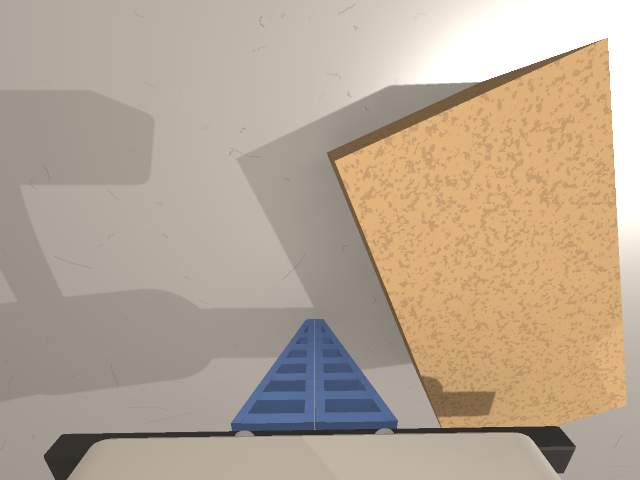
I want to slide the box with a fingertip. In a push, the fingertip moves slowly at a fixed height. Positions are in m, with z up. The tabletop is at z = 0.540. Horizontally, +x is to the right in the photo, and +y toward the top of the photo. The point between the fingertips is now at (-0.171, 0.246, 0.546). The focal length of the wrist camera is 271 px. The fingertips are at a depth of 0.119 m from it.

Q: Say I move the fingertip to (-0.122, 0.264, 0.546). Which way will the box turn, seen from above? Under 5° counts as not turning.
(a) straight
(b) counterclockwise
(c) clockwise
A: b
